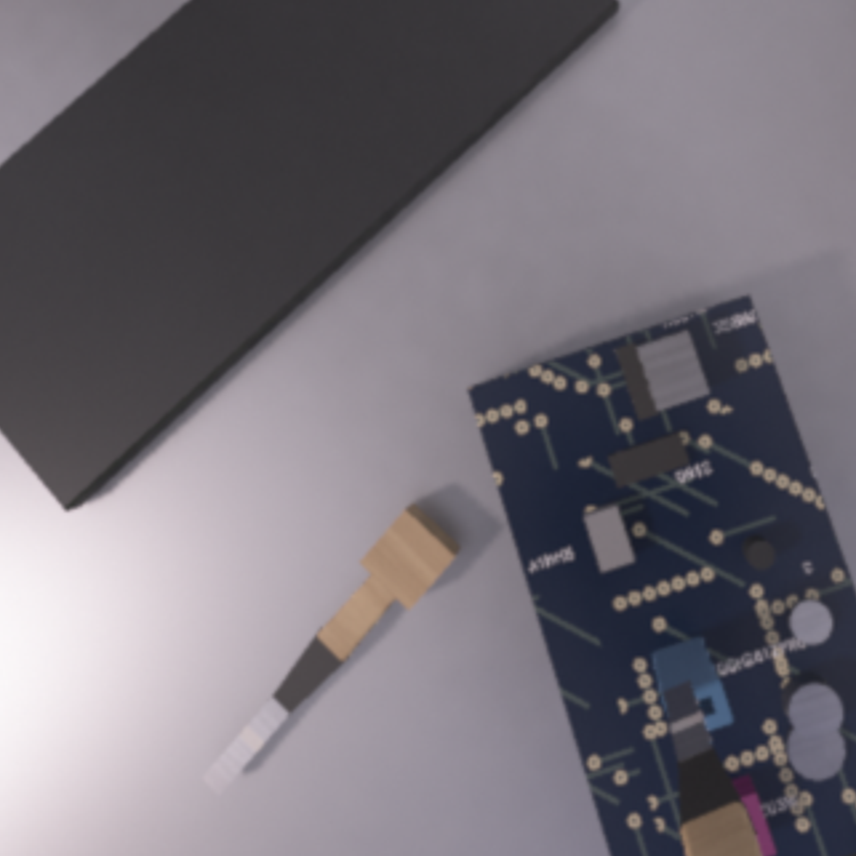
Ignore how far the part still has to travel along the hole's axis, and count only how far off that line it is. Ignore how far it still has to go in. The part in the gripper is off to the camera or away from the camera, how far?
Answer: To the camera, 3 mm.
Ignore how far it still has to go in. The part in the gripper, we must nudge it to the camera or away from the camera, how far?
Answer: Away from the camera, 3 mm.
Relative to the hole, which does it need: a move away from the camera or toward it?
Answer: away
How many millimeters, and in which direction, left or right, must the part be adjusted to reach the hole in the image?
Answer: 2 mm, right
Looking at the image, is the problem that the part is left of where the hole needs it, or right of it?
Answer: It's left of it.
